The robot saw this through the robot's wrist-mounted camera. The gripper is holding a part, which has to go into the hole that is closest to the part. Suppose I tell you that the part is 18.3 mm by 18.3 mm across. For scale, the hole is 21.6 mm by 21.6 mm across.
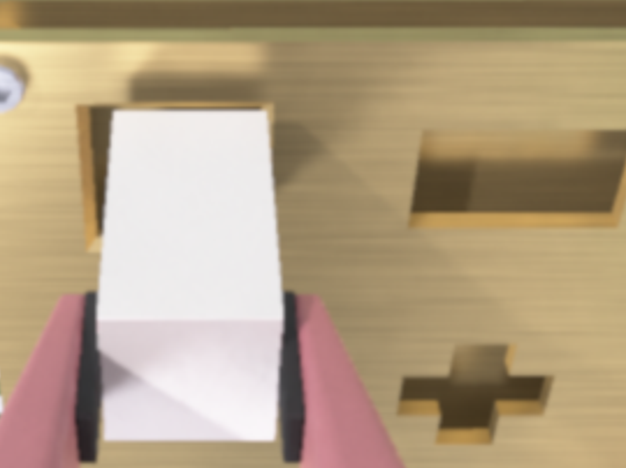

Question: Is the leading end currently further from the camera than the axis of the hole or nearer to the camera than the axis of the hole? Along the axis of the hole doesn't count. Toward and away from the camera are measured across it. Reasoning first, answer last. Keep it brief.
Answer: Leading end at (190, 171), hole at (175, 181)
Gap along the axis ≈ 4.2 mm
Pushed straight in, it lands at (189, 151)
Its miss has a component of 30.1 px nearer to the camera
Scale that way ≈ 6.17 px/mm
Offset = 30.1 / 6.17 = 4.9 mm
=> Nearer
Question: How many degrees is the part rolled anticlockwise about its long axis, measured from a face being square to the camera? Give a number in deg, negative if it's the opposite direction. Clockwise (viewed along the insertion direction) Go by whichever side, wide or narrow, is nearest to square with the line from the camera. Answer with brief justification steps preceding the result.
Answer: Across its leading end, its midline runs from (116, 171) to (263, 171)
Square to the camera, that would run from (116, 171) to (263, 171)
So it's rolled about 0°
=> 0
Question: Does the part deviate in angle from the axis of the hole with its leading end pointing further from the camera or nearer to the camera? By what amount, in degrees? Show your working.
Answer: If it were straight, the part would be seen about 38° from end-on
It's seen about 37° from end-on
Its tail end leans 38 - 37 = 1° nearer to the camera, so its leading end points further from the camera
=> Further, 1°
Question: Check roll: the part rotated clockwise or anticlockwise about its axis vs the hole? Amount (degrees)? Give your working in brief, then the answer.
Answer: Across its leading end, its midline runs from (116, 171) to (263, 171)
Matched to the hole, that would run from (116, 171) to (263, 171)
So it's rolled about 0°
=> 0°
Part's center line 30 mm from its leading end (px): (190, 343)
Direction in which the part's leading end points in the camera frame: [0.00, -0.65, 0.76]
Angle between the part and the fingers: 0°
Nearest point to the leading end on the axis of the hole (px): (175, 201)
